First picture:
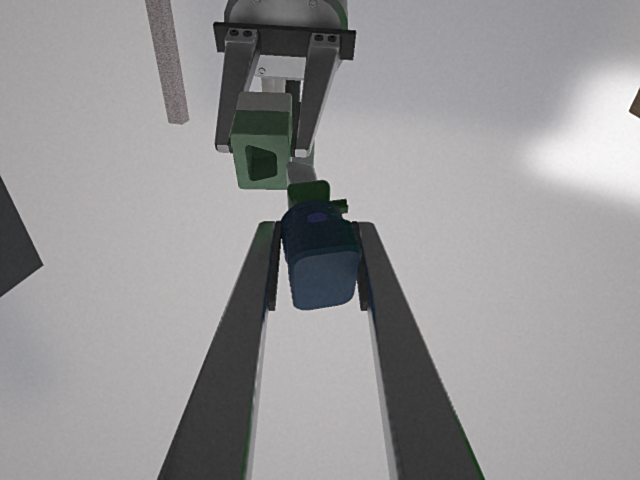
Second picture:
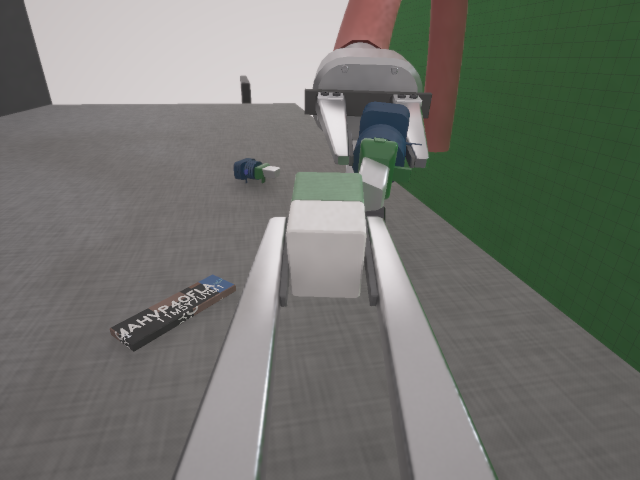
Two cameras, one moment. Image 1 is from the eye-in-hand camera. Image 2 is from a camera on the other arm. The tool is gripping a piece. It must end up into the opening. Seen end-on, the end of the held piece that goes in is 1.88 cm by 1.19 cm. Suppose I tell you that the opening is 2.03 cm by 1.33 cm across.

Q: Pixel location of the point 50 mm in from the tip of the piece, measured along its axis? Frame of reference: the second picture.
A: [382, 141]
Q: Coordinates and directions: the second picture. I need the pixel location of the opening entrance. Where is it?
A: [328, 206]
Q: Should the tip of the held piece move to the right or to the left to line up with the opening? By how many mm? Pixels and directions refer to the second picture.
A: Left, 17 mm
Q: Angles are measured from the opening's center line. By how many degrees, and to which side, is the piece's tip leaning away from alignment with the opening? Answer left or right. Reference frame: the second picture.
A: 10 degrees, left
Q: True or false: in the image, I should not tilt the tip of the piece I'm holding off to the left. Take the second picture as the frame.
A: True
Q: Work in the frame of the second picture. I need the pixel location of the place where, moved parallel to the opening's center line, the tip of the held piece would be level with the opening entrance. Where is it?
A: [370, 210]
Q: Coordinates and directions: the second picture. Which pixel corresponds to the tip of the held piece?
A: [369, 198]
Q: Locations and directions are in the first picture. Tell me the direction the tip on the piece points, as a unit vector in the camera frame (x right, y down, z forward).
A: [-0.19, -0.77, 0.61]
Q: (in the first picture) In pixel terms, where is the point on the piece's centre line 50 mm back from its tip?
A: [322, 270]
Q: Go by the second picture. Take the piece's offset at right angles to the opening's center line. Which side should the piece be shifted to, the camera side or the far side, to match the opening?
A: The camera side, 3 mm.
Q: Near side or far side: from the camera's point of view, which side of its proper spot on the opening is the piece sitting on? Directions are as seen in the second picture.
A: Far side
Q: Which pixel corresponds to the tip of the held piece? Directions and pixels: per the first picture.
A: [299, 174]
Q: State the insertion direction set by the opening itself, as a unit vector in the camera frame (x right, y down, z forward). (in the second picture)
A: [-0.04, 0.67, -0.74]
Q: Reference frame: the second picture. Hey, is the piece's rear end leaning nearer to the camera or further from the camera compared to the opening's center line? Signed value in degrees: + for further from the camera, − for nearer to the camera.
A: 1
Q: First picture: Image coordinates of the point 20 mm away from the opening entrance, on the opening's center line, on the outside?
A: [257, 196]
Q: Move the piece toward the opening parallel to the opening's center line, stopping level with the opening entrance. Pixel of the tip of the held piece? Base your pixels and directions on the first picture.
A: [300, 162]
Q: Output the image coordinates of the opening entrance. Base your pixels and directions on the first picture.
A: [262, 164]
